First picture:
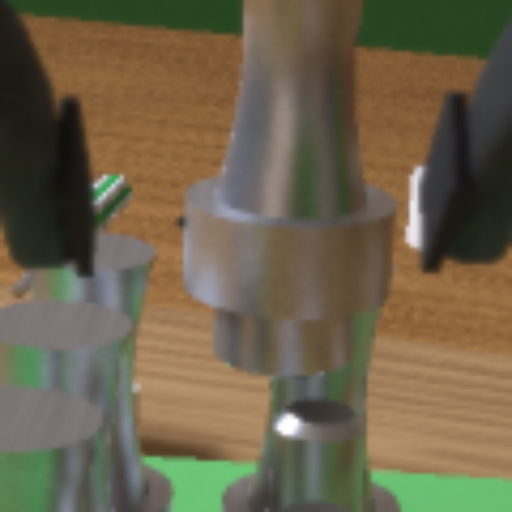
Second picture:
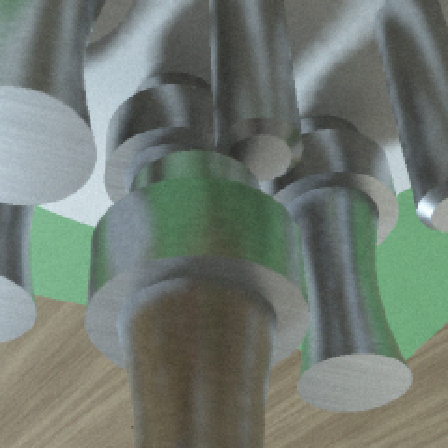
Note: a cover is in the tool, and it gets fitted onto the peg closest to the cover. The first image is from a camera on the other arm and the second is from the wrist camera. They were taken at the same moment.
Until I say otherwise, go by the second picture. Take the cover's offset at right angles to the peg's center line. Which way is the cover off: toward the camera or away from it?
Away from the camera, 2 mm.
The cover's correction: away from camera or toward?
Toward the camera.
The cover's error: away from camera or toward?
Away from the camera.
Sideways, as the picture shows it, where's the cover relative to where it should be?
Too far left
